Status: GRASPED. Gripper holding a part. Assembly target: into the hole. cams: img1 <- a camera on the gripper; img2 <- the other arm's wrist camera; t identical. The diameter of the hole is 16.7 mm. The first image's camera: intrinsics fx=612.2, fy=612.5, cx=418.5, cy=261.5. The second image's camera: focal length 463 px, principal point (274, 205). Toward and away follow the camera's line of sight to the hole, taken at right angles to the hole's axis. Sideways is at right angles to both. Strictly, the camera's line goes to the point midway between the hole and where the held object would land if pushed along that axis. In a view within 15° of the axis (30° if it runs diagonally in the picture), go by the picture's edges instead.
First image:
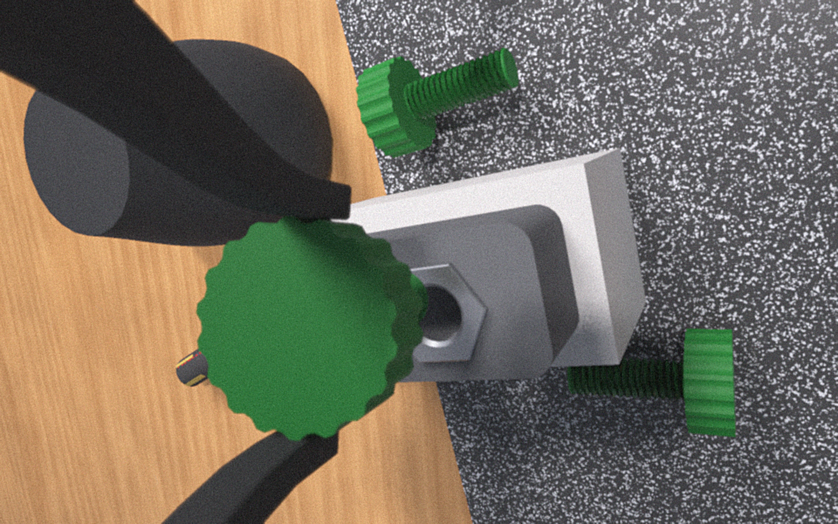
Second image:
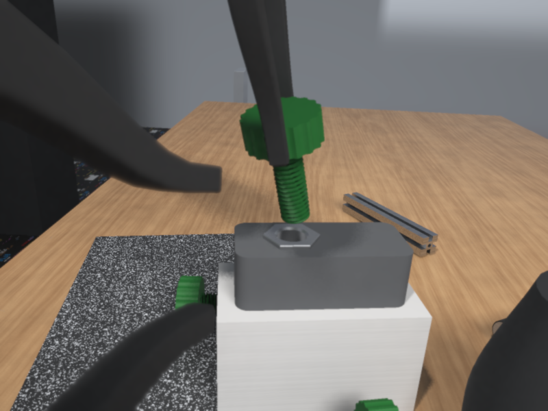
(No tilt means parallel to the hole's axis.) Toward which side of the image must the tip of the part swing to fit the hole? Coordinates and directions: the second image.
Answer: Left
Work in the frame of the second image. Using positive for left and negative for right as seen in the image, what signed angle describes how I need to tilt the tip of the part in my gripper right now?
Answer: 10.0°
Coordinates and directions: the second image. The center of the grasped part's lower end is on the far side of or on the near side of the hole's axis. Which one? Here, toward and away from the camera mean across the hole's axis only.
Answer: near side
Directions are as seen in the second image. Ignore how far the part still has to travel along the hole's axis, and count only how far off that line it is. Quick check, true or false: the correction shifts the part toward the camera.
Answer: False
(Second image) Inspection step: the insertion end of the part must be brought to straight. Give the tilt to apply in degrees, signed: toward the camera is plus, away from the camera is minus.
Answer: 12.2°
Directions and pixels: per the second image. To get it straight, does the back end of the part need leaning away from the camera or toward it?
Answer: Away from the camera
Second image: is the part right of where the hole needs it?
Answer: yes
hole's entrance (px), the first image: (433, 315)
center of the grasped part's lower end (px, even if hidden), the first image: (400, 299)
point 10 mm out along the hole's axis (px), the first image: (417, 326)
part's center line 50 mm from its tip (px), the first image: (313, 322)
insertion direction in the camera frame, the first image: [0.45, -0.23, 0.87]
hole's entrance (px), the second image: (291, 234)
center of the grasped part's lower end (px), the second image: (295, 215)
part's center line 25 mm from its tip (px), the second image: (289, 175)
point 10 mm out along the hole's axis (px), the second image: (292, 217)
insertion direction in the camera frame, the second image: [-0.04, 0.93, 0.38]
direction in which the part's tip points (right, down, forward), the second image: [0.15, 0.82, 0.55]
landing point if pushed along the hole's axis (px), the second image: (294, 241)
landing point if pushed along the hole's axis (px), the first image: (425, 284)
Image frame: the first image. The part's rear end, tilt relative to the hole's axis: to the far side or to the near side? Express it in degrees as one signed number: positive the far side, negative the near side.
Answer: -15.1
